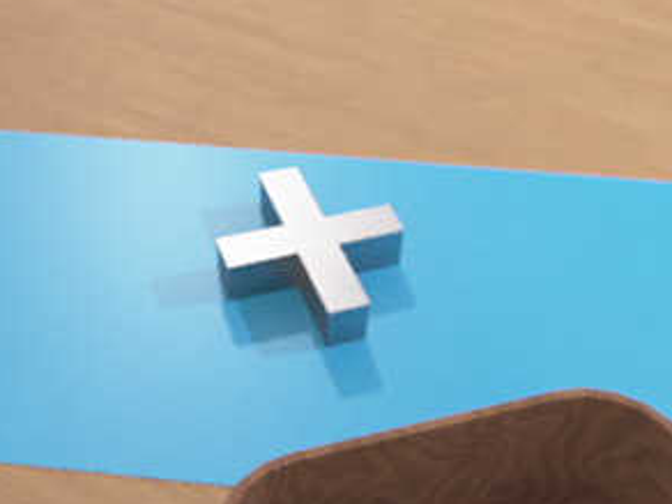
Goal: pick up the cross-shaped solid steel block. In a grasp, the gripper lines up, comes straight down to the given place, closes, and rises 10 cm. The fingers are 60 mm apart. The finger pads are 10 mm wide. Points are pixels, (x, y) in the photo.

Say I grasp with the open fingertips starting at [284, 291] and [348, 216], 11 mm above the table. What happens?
It's held firmly, and lifts cleanly.
